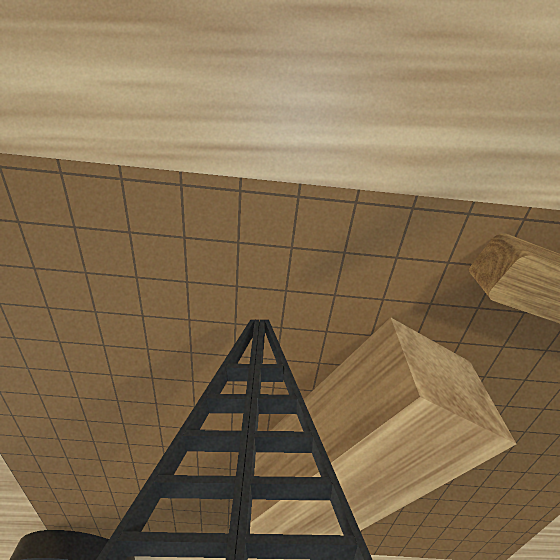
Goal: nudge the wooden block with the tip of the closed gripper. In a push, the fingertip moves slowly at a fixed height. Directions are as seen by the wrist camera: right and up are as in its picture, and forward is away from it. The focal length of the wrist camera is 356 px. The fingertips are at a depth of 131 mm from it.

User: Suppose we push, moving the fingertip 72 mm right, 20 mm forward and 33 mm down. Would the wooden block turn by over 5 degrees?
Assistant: Yes

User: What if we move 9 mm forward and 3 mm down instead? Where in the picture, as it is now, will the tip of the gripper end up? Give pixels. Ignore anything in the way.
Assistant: (261, 329)

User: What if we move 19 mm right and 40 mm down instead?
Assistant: (310, 434)
